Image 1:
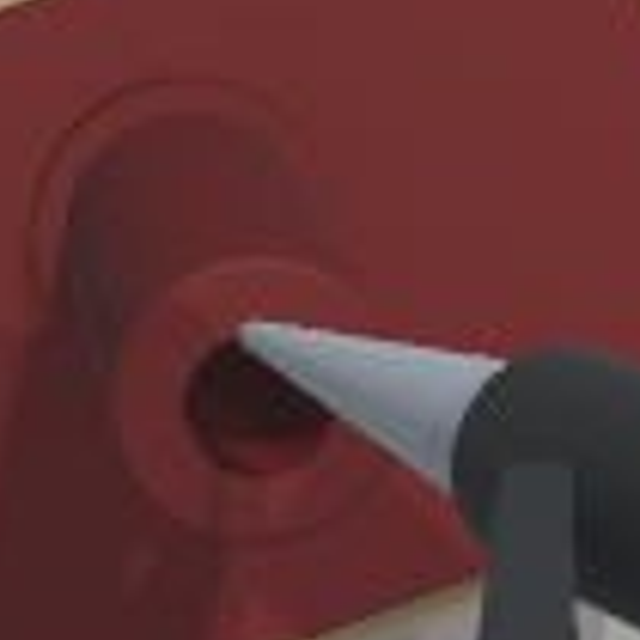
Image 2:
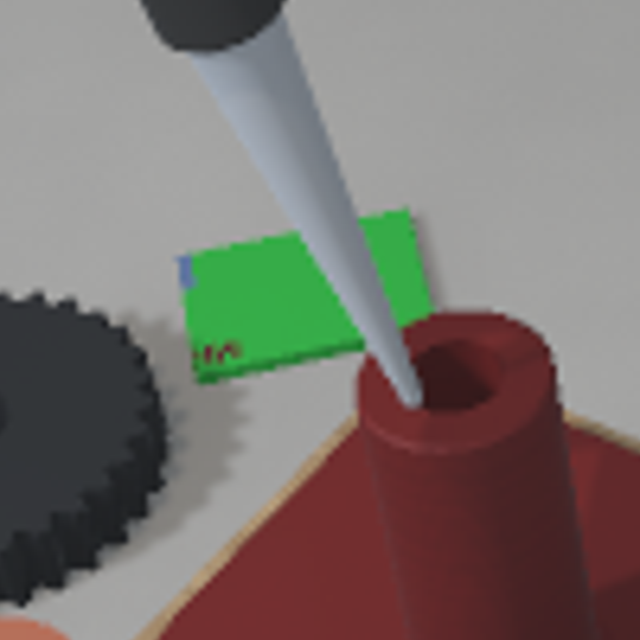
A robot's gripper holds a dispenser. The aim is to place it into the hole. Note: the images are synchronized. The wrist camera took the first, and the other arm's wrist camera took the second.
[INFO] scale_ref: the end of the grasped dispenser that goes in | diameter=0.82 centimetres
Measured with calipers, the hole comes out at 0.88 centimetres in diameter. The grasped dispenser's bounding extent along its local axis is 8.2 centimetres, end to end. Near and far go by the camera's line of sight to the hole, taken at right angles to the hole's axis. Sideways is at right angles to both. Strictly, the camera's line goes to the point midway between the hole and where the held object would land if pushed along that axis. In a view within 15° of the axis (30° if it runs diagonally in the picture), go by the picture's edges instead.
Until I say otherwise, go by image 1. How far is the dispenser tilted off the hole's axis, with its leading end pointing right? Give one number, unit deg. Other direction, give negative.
-15.3
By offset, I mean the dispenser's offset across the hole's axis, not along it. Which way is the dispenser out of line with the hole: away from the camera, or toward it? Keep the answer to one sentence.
It is out of line toward the camera.
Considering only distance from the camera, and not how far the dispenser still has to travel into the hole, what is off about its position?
It is too close to the camera
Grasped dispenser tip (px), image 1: (252, 334)
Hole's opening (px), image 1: (259, 405)
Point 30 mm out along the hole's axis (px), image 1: (332, 582)
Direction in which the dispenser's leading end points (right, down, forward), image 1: [-0.42, -0.21, 0.88]
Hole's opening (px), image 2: (454, 376)
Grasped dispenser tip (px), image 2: (414, 400)
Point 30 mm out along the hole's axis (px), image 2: (404, 106)
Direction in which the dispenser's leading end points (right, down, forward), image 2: [0.28, 0.79, 0.55]
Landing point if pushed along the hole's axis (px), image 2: (414, 403)
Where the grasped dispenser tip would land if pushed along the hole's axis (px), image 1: (252, 333)
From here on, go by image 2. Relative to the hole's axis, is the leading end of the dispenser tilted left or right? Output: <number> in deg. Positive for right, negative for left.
11.9
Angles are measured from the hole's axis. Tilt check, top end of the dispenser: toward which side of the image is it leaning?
Left
